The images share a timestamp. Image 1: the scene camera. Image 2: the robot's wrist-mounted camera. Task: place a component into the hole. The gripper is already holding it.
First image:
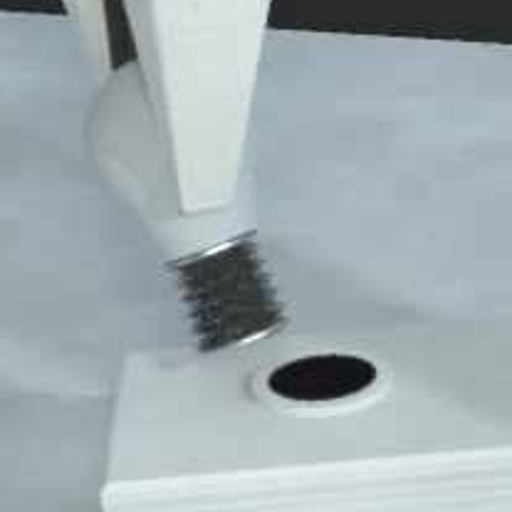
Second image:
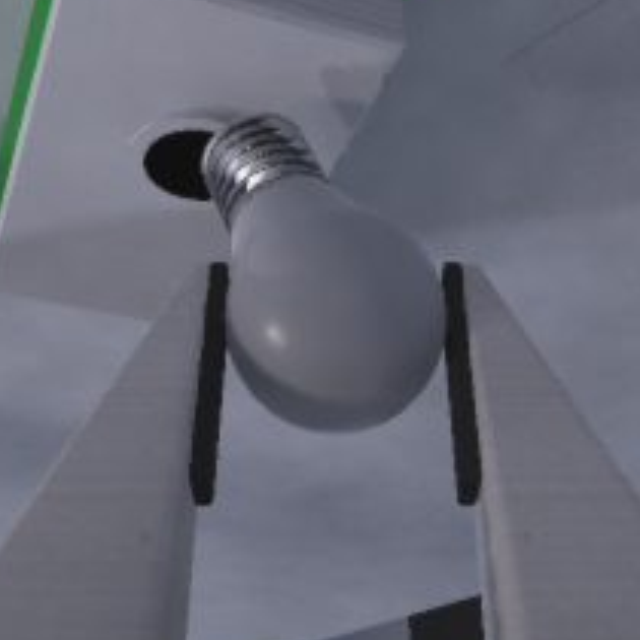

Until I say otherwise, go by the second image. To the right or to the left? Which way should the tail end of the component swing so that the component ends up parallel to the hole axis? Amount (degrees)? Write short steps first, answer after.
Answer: Leading end at (251, 153)
30 mm back along its center line: (320, 287)
If it were straight, that would be at (238, 321)
The difference has a component of 77.4 px to the right
At about 7.42 px/mm, that's 77.4 / 7.42 = 10.4 mm
Its tail end leans asin(10.4 / 30) = 20° that way, so its leading end points to the left
So: 20° left

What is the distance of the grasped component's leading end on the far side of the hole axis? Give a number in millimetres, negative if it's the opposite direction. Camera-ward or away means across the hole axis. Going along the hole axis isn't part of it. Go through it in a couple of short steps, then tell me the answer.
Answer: The second image: leading end at (251, 153), hole at (198, 166)
The first image: leading end at (246, 341), hole at (322, 377)
Let g be the gap along the axis, d the offset away from the second image's camera, and s the offset to the right in the second image
s ≈ 8.3 mm
In the second image it looks -3.0 mm out along the axis: 0.77 g + 0.64 d - 0.02 s = -3.0
In the first image it looks -11.9 mm across the axis (right is positive): 0.98 d - 0.18 s = -11.9
Solving: g = 5.1 mm, d = -10.6 mm
So: -10.6

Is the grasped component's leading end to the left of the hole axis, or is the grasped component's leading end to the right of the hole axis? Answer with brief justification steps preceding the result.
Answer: Leading end at (251, 153), hole at (198, 166)
Gap along the axis ≈ 5.2 mm
Pushed straight in, it lands at (253, 128)
Its miss has a component of 51.3 px to the right
Scale that way ≈ 6.16 px/mm
Offset = 51.3 / 6.16 = 8.3 mm
So: Right

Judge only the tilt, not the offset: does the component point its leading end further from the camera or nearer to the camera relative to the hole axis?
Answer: Further
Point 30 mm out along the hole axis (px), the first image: (304, 207)
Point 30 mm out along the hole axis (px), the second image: (177, 325)
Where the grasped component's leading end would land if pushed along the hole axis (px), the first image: (249, 369)
